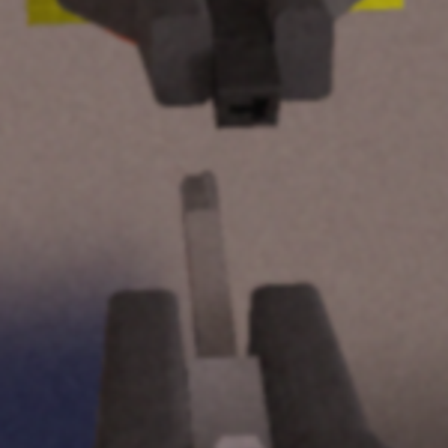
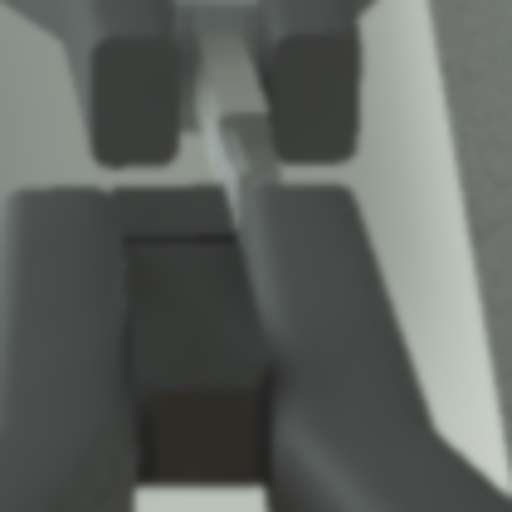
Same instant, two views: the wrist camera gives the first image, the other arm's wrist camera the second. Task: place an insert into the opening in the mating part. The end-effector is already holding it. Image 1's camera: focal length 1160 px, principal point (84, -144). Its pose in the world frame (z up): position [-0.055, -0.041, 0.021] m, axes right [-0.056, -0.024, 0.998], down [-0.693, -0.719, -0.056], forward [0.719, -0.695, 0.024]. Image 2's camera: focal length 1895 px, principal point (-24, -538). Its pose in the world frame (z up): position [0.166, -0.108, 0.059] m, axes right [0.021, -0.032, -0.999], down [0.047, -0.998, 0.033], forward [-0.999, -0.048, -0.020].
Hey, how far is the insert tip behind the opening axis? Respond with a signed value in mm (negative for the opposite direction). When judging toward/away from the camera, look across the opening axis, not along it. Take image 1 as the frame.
0.3
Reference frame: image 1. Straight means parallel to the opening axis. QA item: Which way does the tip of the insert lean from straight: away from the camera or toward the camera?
The tip leans 3° toward the camera.
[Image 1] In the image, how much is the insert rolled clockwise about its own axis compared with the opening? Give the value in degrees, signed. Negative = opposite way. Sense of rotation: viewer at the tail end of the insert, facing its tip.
0
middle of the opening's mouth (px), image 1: (248, 110)
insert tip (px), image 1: (196, 176)
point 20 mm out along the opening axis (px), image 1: (271, 248)
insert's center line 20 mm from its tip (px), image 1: (213, 332)
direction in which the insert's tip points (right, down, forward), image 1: [-0.03, -0.69, 0.73]
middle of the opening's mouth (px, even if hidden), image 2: (168, 236)
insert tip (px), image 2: (256, 191)
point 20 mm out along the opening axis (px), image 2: (145, 115)
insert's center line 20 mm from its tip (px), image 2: (224, 92)
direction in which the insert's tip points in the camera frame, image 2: [-0.01, 0.06, -1.00]
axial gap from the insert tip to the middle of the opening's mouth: 8.9 mm
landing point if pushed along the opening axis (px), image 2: (273, 250)
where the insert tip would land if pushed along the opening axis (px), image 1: (189, 118)
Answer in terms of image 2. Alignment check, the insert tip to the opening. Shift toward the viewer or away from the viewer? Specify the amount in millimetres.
2.9 mm toward
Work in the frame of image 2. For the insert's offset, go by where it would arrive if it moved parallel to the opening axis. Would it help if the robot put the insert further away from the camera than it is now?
No
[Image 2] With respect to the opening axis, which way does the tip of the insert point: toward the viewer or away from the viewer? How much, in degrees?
3 degrees toward
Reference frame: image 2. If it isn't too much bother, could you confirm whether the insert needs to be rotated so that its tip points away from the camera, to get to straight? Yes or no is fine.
Yes
